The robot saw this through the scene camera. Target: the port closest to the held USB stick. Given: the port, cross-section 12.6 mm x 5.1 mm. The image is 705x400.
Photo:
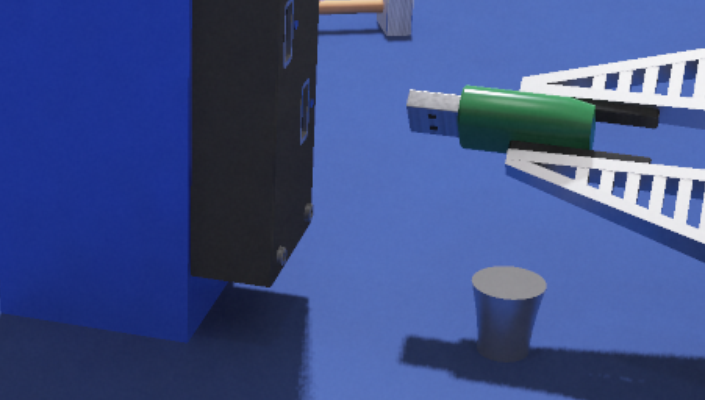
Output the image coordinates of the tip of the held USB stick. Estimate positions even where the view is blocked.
(410, 110)
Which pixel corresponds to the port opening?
(304, 111)
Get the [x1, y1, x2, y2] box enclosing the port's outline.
[301, 81, 308, 140]
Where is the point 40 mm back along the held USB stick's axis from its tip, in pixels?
(588, 131)
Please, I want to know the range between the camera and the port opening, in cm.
40.9 cm
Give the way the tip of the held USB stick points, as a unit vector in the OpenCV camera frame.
[-0.95, -0.14, 0.29]
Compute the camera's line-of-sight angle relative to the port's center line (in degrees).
77°
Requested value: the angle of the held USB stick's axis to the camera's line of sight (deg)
81°
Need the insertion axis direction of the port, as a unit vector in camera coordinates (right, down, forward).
[-0.95, -0.14, 0.29]
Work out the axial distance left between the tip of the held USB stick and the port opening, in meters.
0.023 m
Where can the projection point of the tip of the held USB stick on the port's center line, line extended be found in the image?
(403, 123)
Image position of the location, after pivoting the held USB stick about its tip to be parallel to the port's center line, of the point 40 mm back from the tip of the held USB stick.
(588, 131)
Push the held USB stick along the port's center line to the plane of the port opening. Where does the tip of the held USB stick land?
(312, 99)
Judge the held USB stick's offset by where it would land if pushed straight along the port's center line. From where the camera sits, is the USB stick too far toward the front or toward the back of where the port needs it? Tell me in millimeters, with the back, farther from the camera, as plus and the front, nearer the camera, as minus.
+6 mm
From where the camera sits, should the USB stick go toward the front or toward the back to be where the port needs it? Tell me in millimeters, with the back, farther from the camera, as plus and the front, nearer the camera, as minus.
-6 mm
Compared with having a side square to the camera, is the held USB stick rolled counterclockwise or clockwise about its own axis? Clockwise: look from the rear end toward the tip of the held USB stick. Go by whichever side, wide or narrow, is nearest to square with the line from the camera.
Clockwise
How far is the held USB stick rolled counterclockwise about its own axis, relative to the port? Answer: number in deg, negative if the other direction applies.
+39
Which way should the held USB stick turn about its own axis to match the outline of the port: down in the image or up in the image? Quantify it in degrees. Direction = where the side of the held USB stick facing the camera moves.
Up, 39°
